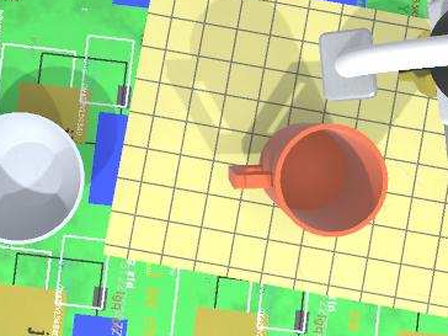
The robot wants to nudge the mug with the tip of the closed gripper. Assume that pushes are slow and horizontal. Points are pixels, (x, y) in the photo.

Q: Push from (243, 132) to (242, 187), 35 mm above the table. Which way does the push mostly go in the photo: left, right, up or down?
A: down

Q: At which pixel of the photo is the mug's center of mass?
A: (306, 173)

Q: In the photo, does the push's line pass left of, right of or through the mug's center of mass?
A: Left of it

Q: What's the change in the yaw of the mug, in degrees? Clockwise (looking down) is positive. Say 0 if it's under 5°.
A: -34
